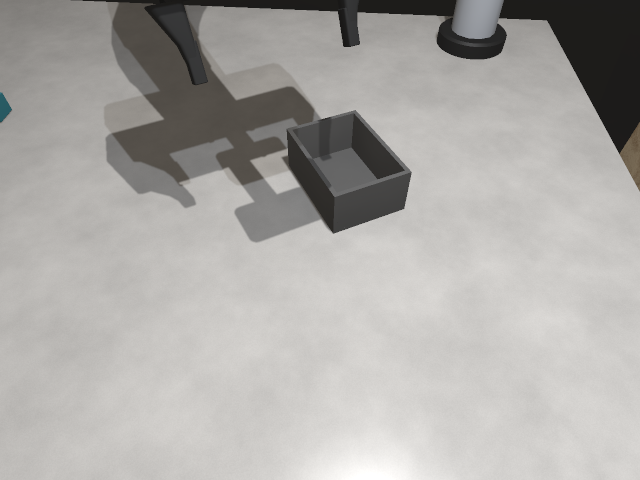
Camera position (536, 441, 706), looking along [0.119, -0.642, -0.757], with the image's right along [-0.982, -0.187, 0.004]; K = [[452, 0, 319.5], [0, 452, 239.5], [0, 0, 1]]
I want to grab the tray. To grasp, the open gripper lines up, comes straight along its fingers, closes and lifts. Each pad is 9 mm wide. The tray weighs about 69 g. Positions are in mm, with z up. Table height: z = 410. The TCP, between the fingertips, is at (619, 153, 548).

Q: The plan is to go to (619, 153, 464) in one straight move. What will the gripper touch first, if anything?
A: Nothing
